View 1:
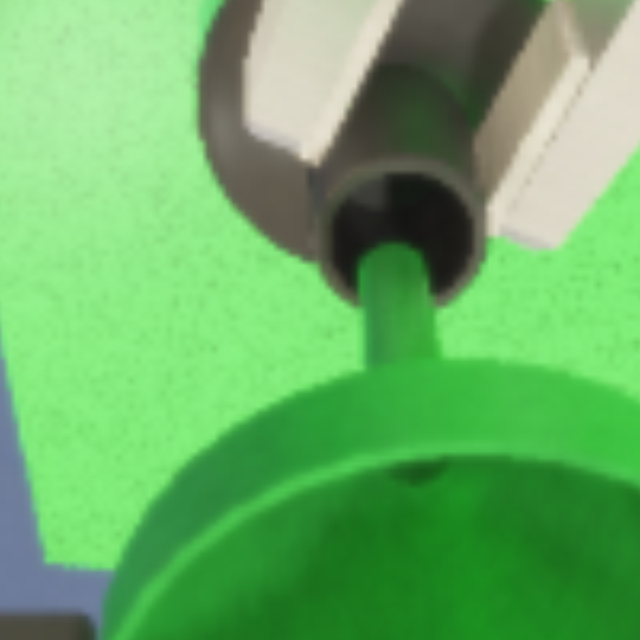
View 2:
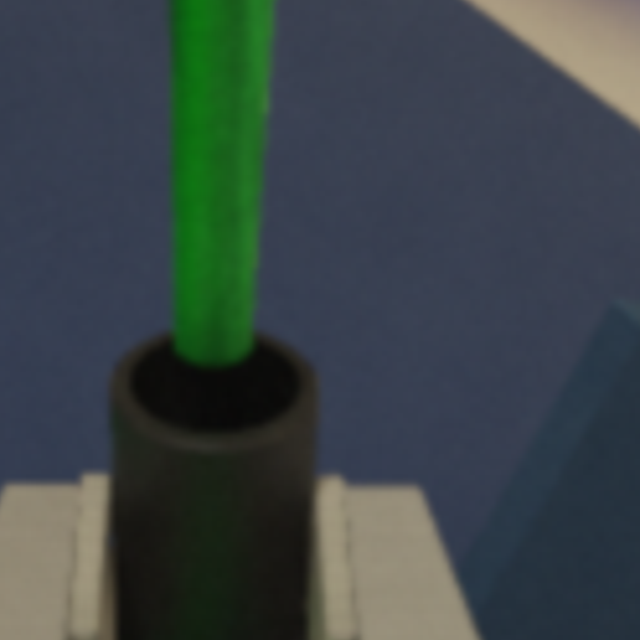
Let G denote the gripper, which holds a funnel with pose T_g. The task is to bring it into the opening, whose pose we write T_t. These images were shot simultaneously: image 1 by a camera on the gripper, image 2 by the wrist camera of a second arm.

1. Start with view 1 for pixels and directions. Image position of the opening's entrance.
(401, 240)
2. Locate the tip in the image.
(392, 274)
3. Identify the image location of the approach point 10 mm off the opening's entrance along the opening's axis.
(408, 289)
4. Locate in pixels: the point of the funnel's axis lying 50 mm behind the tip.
(432, 587)
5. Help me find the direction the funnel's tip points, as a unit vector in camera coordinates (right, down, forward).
[0.00, -0.56, 0.83]
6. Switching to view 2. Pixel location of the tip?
(213, 341)
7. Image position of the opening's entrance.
(215, 381)
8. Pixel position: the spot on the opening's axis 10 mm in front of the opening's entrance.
(217, 270)
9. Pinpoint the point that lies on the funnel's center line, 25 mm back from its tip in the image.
(220, 46)
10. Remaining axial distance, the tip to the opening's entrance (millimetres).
1.9 mm
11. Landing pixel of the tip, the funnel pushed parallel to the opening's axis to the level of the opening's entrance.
(212, 361)
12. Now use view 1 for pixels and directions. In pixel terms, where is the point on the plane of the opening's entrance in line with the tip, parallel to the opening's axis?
(390, 265)
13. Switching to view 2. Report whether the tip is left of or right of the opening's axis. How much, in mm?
Left, 0.2 mm
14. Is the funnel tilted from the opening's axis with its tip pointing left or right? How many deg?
0°
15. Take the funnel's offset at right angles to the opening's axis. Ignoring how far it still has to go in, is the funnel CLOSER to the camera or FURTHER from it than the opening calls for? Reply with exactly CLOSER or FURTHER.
FURTHER
